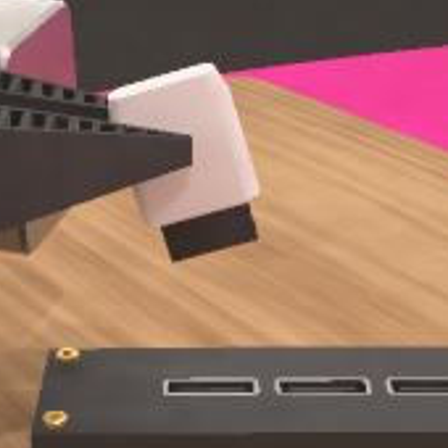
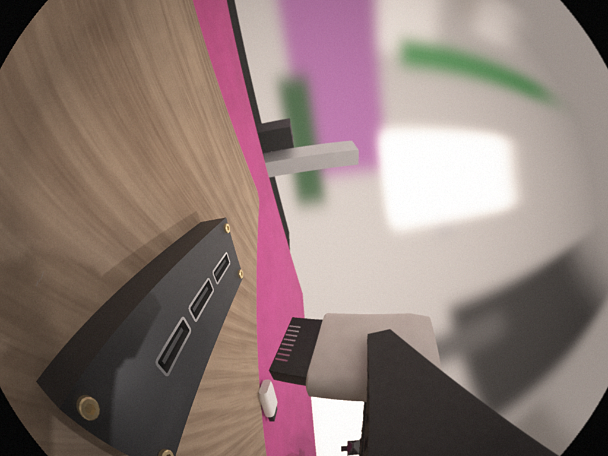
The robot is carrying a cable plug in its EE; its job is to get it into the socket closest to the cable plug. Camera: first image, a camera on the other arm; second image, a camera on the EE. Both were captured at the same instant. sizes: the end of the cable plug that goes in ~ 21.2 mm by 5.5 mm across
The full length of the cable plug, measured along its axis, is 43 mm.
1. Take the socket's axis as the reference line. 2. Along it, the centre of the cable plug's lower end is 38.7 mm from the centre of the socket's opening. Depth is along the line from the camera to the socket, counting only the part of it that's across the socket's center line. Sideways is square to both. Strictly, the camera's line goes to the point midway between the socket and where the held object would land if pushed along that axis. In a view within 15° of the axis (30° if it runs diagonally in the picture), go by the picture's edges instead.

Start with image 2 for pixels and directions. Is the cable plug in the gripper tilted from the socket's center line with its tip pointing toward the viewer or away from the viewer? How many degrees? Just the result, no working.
away, 9 degrees
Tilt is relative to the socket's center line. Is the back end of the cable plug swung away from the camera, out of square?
No
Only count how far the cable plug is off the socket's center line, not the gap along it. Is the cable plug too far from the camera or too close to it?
Too far from the camera, by 1.4 mm.
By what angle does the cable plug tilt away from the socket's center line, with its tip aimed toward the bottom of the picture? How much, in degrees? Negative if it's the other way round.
-13
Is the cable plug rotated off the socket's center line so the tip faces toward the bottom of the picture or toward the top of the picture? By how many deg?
up, 13 degrees
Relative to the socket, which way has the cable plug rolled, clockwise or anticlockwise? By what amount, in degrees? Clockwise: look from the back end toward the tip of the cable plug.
anticlockwise, 1 degree
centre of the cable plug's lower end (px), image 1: (214, 247)
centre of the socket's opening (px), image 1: (211, 386)
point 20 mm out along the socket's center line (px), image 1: (210, 315)
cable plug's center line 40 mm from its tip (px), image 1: (164, 92)
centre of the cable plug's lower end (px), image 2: (283, 346)
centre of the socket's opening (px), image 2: (174, 345)
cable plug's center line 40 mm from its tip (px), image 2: (422, 352)
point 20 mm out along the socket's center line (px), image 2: (224, 349)
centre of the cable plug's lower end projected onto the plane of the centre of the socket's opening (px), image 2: (177, 343)
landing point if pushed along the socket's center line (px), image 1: (216, 388)
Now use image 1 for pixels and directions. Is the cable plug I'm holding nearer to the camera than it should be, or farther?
It's nearer than it should be.
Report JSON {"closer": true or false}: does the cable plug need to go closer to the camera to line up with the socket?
{"closer": false}
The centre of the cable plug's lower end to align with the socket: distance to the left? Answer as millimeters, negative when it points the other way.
1.3
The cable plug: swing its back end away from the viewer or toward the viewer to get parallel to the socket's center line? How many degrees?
away, 1 degree
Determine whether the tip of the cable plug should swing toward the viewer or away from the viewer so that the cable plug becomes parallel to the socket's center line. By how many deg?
toward, 1 degree
